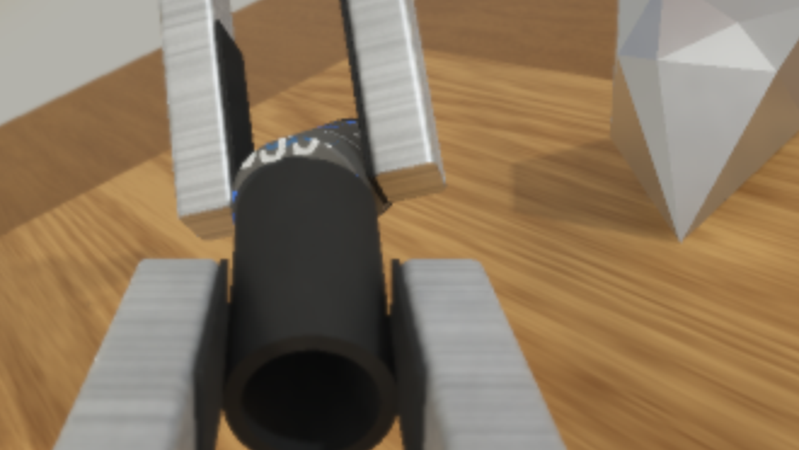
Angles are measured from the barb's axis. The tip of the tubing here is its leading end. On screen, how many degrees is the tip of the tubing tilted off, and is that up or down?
25°, up
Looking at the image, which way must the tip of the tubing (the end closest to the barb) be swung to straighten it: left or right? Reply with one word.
right
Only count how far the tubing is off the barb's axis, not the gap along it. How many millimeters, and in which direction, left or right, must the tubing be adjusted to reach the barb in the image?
5.1 mm, left
